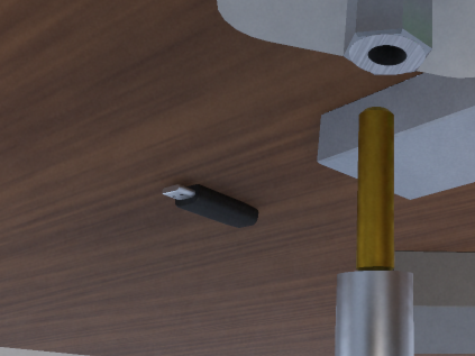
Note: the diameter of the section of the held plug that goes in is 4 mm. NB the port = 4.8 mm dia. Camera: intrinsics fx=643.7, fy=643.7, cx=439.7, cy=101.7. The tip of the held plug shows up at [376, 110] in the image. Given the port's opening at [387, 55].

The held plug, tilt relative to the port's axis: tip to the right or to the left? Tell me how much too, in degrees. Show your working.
Tip at [376, 110]
20 mm back along its center line: [374, 294]
If it were straight, that would be at [368, 290]
The difference has a component of 6.5 px to the right
At about 9.97 px/mm, that's 6.5 / 9.97 = 0.7 mm
Its back end leans asin(0.7 / 20) = 2° that way, so its tip points to the left
=> left, 2°

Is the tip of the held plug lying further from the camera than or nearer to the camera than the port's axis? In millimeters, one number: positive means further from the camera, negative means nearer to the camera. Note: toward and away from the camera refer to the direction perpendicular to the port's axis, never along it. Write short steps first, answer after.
Tip at [376, 110], port at [387, 55]
Gap along the axis ≈ 8.6 mm
Pushed straight in, it lands at [379, 46]
Its miss has a component of 8.0 px nearer to the camera
Scale that way ≈ 4.43 px/mm
Offset = 8.0 / 4.43 = 1.8 mm
=> -1.8

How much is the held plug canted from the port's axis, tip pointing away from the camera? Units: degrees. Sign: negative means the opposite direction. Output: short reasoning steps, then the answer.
Tip at [376, 110]
20 mm back along its center line: [374, 294]
If it were straight, that would be at [368, 290]
The difference has a component of 5.3 px further from the camera
At about 2.03 px/mm, that's 5.3 / 2.03 = 2.6 mm
Its back end leans asin(2.6 / 20) = 7° that way, so its tip points nearer to the camera
=> -7
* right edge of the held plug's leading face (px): [388, 110]
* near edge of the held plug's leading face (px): [376, 106]
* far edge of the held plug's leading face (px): [376, 114]
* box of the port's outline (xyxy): [367, 44, 406, 65]
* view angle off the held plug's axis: 71°
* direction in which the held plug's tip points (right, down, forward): [-0.03, -0.94, 0.34]
